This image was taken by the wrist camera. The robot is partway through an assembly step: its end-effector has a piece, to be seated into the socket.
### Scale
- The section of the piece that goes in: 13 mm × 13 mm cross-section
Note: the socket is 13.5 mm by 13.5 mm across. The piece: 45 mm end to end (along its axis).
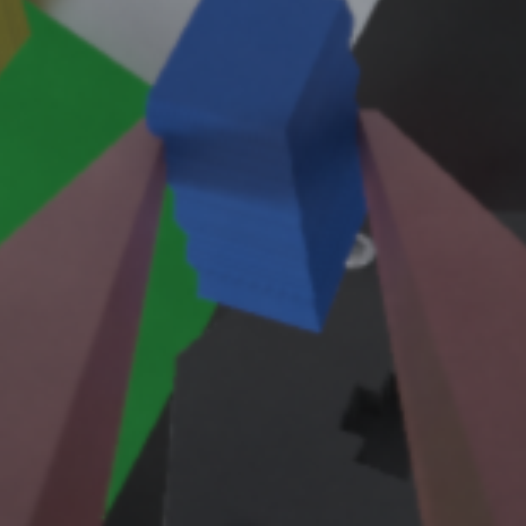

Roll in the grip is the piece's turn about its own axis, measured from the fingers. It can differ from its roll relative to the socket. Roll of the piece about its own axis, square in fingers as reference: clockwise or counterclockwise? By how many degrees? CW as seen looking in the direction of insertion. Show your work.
Across its tip, its midline runs from (251, 265) to (332, 288)
Square in the fingers, that would run from (248, 279) to (335, 274)
So it's rolled about 21° clockwise
So: 21 deg clockwise
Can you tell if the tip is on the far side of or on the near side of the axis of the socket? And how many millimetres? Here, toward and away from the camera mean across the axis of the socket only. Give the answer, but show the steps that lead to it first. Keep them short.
Tip at (291, 277), socket at (398, 422)
Gap along the axis ≈ 22.0 mm
Pushed straight in, it lands at (297, 371)
Its miss has a component of 50.7 px to the far side
Scale that way ≈ 6.79 px/mm
Offset = 50.7 / 6.79 = 7.5 mm
So: 7.5 mm to the far side
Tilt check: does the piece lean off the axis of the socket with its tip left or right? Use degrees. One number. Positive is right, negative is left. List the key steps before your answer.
Tip at (291, 277)
30 mm back along its center line: (265, 134)
If it were straight, that would be at (281, 115)
The difference has a component of 15.9 px left
At about 9.29 px/mm, that's 15.9 / 9.29 = 1.7 mm
Its tail end leans asin(1.7 / 30) = 3° that way, so its tip points right
So: 3
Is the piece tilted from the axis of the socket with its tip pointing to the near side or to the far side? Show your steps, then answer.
If it were straight, the piece would be seen about 35° from end-on
It's seen about 30° from end-on
Its tail end leans 35 - 30 = 5° to the near side, so its tip points to the far side
So: far side
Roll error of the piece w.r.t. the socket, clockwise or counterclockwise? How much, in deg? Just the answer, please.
2 deg counterclockwise
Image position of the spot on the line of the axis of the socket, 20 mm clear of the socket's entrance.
(401, 338)
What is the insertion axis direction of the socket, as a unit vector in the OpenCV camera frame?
[0.06, 0.73, 0.68]
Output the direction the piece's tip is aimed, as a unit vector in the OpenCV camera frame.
[0.12, 0.66, 0.74]
